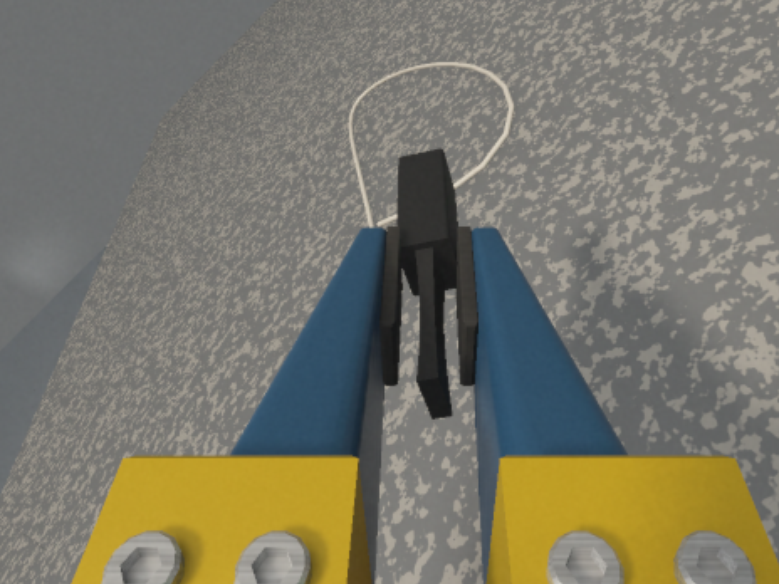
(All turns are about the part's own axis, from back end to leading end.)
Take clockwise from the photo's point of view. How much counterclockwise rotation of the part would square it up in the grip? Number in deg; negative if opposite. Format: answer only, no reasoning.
-14
